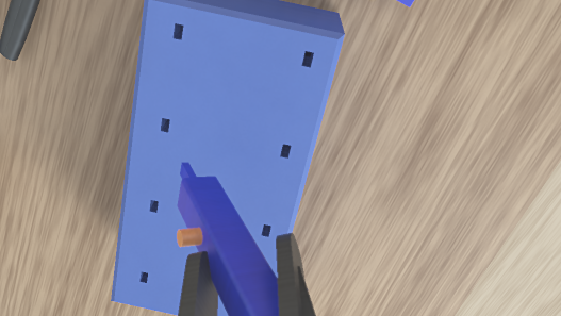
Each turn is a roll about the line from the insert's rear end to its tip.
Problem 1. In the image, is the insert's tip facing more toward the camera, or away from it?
away
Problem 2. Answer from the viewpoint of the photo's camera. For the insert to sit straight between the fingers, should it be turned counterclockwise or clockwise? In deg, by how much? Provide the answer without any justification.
counterclockwise, 30 deg
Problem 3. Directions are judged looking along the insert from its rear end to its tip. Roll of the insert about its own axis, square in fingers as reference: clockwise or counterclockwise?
clockwise
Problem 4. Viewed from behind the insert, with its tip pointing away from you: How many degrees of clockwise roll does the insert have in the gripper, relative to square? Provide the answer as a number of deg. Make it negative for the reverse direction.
30
